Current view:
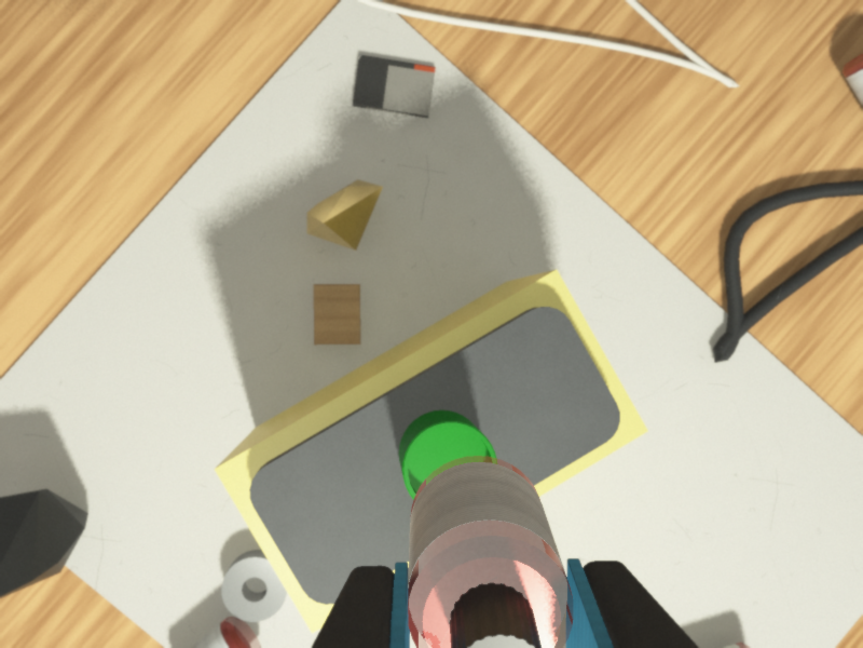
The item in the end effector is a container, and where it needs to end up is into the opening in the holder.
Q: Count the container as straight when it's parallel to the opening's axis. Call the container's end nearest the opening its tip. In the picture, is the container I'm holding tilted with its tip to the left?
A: No

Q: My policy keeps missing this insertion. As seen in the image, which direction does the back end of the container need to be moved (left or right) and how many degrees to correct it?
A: Right, 4 degrees

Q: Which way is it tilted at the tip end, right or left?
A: right

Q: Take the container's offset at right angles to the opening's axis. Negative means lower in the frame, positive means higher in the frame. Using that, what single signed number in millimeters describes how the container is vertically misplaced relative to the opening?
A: +8.9 mm

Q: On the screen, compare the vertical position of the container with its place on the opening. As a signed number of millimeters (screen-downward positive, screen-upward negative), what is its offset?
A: -8.9 mm

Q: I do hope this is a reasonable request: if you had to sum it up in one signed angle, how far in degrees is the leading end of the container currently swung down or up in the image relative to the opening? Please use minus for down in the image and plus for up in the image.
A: +11°

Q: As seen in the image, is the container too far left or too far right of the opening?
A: Too far left

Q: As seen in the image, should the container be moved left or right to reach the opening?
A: Right
